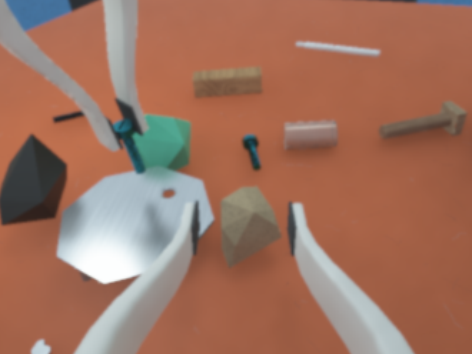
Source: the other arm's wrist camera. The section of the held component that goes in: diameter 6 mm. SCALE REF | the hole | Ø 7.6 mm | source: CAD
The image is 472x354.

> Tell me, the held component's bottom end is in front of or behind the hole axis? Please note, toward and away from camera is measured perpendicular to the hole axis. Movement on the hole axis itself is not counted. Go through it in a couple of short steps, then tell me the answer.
Tip at (140, 171), hole at (168, 192)
Gap along the axis ≈ 13.4 mm
Pushed straight in, it lands at (145, 189)
Its miss has a component of 8.6 px away from the viewer
Scale that way ≈ 1.11 px/mm
Offset = 8.6 / 1.11 = 7.7 mm
So: behind
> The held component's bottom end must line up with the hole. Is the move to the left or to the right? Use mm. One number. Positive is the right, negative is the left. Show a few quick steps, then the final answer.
Tip at (140, 171), hole at (168, 192)
Gap along the axis ≈ 13.4 mm
Pushed straight in, it lands at (145, 189)
Its miss has a component of 21.0 px to the left
Scale that way ≈ 1.78 px/mm
Offset = 21.0 / 1.78 = 11.8 mm
So: 11.8
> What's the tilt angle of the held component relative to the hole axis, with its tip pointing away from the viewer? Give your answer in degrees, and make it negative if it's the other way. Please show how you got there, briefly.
Tip at (140, 171)
30 mm back along its center line: (123, 128)
If it were straight, that would be at (128, 125)
The difference has a component of 1.1 px toward the viewer
At about 0.98 px/mm, that's 1.1 / 0.98 = 1.1 mm
Its back end leans asin(1.1 / 30) = 2° that way, so its tip points away from the viewer
So: 2
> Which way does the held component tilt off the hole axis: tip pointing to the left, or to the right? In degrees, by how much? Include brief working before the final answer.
Tip at (140, 171)
30 mm back along its center line: (123, 128)
If it were straight, that would be at (128, 125)
The difference has a component of 5.9 px to the left
At about 2.01 px/mm, that's 5.9 / 2.01 = 2.9 mm
Its back end leans asin(2.9 / 30) = 6° that way, so its tip points to the right
So: right, 6 deg
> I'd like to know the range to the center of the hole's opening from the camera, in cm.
23.2 cm
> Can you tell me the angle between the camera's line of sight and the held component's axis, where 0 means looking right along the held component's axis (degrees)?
52 deg
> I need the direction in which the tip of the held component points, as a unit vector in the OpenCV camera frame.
[0.17, 0.75, 0.64]
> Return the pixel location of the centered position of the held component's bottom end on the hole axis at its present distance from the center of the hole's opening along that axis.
(164, 174)
